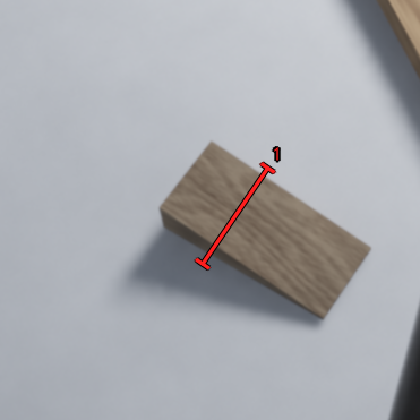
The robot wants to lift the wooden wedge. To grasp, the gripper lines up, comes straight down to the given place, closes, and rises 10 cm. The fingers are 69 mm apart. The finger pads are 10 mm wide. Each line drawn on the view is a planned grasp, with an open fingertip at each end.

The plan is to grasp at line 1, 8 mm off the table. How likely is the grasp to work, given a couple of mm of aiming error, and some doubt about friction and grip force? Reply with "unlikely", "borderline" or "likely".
likely
